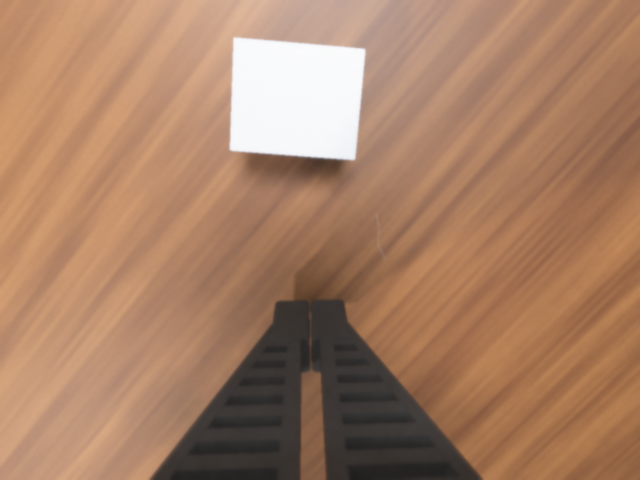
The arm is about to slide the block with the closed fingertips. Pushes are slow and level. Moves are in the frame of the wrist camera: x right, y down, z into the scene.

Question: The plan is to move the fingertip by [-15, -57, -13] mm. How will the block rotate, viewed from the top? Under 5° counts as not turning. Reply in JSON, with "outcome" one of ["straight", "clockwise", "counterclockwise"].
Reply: {"outcome": "clockwise"}

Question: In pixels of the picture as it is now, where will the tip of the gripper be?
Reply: [257, 121]

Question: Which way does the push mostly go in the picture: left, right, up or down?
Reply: up

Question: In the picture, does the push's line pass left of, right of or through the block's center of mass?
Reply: Left of it

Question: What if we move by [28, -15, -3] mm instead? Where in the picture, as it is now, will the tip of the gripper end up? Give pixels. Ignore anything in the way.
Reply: [399, 269]
